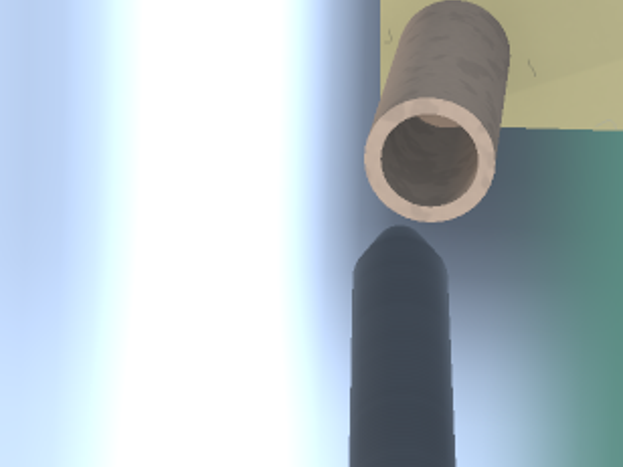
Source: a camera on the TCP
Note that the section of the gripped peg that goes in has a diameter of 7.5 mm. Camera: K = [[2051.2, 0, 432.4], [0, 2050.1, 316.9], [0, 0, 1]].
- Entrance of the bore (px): (429, 160)
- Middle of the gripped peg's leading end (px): (399, 245)
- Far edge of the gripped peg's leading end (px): (394, 265)
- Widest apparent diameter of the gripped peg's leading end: 49 px
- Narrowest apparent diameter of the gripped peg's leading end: 40 px
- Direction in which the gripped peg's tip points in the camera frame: [-0.02, -0.60, 0.80]
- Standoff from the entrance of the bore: 32 mm
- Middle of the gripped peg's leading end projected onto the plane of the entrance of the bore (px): (429, 122)

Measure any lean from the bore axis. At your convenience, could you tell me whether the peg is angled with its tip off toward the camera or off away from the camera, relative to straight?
Toward

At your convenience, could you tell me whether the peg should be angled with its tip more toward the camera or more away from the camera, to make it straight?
Away

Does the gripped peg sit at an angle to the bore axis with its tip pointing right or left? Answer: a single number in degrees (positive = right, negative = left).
-8

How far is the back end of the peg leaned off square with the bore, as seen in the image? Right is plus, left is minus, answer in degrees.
8°

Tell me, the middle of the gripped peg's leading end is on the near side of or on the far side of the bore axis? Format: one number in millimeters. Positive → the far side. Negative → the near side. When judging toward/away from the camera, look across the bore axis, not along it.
-4

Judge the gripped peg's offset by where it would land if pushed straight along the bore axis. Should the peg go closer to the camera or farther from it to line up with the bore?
Farther
